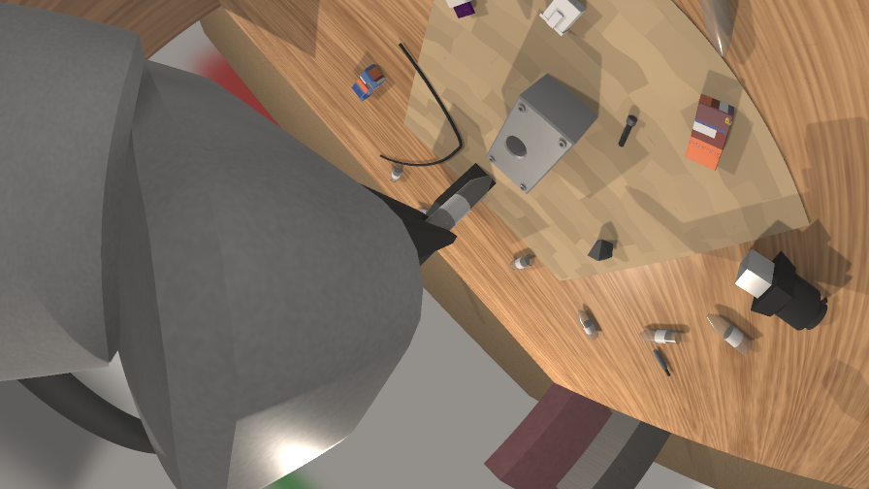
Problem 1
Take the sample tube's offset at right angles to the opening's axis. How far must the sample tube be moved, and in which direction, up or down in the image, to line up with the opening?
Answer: 2.8 mm up
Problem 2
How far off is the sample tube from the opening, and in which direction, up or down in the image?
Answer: 2.8 mm down
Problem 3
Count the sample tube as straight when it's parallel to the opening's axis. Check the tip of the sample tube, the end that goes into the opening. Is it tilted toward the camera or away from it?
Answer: Away from it
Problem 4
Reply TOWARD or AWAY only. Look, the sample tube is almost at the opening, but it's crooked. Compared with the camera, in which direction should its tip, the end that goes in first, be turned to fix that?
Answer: TOWARD
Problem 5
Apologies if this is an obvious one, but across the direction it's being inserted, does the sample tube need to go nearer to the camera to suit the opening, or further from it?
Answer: nearer
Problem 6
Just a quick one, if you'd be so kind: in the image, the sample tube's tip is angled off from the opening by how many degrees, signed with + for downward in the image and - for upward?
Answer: +1.6°
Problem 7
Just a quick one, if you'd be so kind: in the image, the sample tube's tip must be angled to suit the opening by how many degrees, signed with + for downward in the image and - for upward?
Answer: -1.6°
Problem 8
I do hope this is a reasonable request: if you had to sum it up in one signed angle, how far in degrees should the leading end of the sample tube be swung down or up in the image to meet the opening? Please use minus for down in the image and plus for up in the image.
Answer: +1.6°
